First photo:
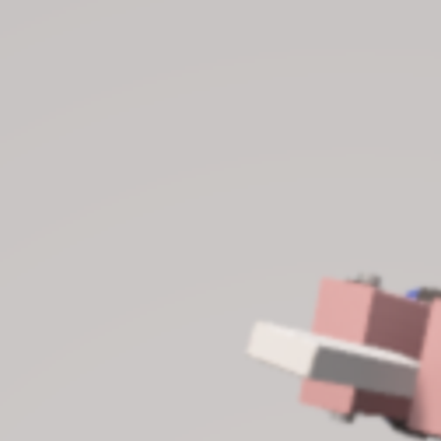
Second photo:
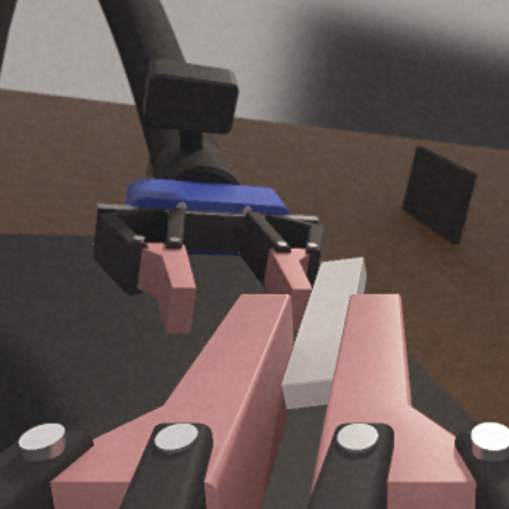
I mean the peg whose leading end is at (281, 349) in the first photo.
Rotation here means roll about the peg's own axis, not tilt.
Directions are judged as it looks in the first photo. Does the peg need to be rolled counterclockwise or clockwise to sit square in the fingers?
Counterclockwise
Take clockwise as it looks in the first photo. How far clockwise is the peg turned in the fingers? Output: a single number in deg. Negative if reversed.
8
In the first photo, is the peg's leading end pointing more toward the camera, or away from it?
Toward
